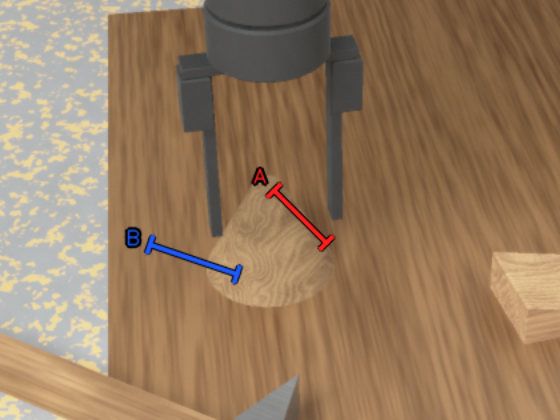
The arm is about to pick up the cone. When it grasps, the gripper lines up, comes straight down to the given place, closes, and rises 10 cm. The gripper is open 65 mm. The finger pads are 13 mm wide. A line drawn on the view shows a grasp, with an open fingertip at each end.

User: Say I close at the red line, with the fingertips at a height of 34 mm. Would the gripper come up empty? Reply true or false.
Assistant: true
